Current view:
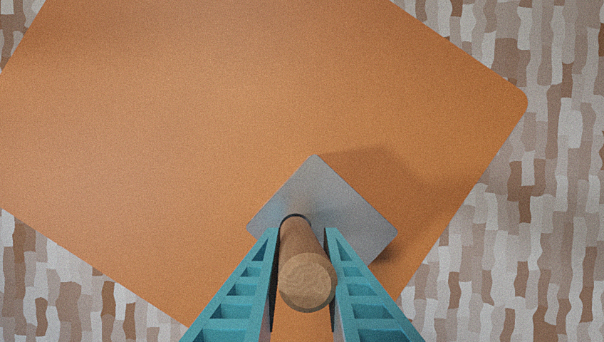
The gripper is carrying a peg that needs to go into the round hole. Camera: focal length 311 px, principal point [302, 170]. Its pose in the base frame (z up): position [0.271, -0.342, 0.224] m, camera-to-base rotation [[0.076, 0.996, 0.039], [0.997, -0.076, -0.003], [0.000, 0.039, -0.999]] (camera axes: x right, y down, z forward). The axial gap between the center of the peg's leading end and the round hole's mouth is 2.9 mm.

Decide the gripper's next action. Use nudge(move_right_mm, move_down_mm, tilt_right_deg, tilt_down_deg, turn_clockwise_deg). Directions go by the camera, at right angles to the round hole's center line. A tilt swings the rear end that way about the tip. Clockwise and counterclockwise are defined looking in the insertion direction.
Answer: nudge(0.1, -0.1, -4, 4, 0)
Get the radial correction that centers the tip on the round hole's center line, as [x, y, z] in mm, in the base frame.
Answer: [-0.1, 0.1, 0.0]
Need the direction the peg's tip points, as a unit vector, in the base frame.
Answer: [0.06, -0.07, -1.00]
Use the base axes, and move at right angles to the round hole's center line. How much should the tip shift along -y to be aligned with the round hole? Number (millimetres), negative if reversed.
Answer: -0.1
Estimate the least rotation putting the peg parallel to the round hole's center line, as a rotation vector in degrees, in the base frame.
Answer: [4, 3, 0]
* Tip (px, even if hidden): [295, 231]
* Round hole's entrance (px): [295, 229]
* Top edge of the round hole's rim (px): [295, 213]
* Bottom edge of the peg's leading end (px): [295, 242]
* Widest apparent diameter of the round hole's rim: 33 px
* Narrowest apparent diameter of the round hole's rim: 33 px
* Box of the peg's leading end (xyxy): [284, 219, 306, 242]
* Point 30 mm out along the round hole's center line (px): [294, 245]
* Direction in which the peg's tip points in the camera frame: [-0.06, 0.02, 1.00]
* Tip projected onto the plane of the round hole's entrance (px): [295, 230]
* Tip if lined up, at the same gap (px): [295, 231]
